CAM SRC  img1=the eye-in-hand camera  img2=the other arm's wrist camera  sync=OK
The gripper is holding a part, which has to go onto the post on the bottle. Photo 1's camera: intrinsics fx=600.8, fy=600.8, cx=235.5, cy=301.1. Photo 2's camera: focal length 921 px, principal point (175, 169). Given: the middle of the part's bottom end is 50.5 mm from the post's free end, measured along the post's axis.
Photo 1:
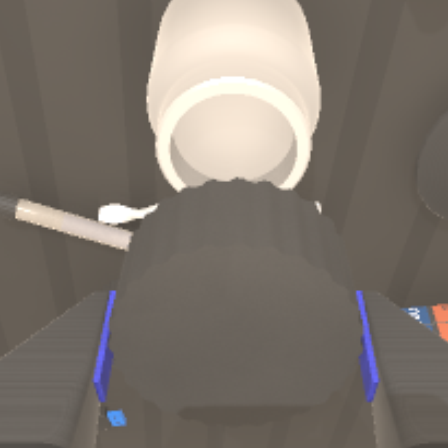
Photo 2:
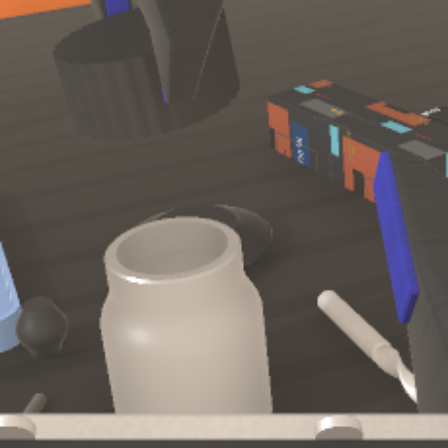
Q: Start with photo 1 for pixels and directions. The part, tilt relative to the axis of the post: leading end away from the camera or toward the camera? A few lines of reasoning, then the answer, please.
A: If it were straight, the part would be seen about 45° from end-on
It's seen about 38° from end-on
Its back end leans 45 - 38 = 7° toward the camera, so its leading end points away from the camera
Answer: Away
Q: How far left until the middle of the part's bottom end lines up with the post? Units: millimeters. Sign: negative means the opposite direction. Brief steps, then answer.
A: Leading end at (236, 276), post at (233, 152)
Gap along the axis ≈ 50.5 mm
Pushed straight on, it lands at (236, 157)
Its miss has a component of 2.9 px right
Scale that way ≈ 3.35 px/mm
Offset = 2.9 / 3.35 = 0.9 mm
Answer: 0.9
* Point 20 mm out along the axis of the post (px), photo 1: (233, 194)
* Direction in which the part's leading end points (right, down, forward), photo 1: [0.01, -0.65, 0.76]
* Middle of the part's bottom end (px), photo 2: (156, 102)
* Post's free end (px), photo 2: (172, 246)
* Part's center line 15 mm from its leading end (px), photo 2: (145, 58)
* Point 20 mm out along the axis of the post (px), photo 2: (164, 192)
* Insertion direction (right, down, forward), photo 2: [0.12, 0.92, 0.38]
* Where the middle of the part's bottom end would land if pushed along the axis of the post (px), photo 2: (175, 244)
